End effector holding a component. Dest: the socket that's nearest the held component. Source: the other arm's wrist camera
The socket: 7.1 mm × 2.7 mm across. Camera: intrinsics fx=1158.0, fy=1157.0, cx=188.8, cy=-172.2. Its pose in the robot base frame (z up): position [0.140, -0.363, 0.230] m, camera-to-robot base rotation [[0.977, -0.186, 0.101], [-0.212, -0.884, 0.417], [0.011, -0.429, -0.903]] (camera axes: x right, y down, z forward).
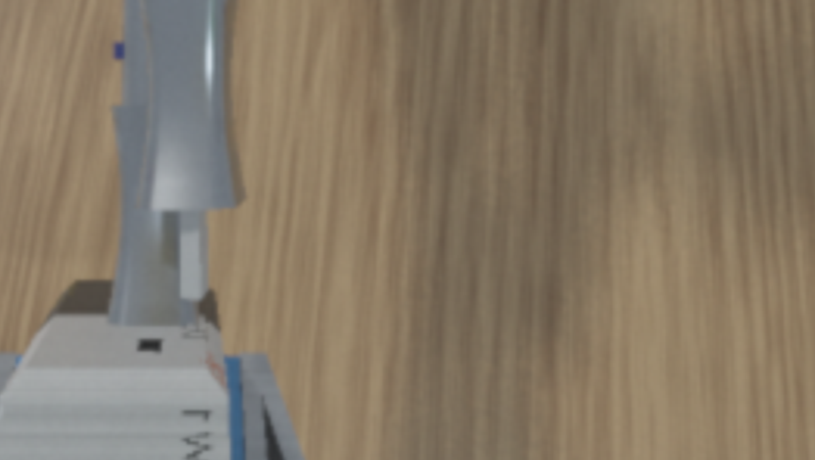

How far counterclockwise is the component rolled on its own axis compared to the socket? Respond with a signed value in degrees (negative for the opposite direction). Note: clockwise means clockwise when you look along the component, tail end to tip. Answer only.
-8.9
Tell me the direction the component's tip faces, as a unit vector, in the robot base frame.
[-0.19, -0.96, -0.22]
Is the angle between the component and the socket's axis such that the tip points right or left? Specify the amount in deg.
0.9° right
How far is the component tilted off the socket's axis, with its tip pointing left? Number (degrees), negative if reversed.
-0.9
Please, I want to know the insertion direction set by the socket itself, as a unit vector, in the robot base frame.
[-0.20, -0.95, -0.23]
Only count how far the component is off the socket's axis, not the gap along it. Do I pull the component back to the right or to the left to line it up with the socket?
left
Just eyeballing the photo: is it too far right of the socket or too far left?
It's too far right.
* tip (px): (194, 294)
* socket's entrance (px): (150, 345)
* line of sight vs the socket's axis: 78.2°
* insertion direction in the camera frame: [0.00, 0.98, -0.21]
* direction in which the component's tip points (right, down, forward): [0.02, 0.97, -0.22]
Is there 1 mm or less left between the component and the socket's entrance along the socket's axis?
no
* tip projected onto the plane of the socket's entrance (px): (194, 345)
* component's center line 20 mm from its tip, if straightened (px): (194, 109)
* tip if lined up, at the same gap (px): (150, 294)
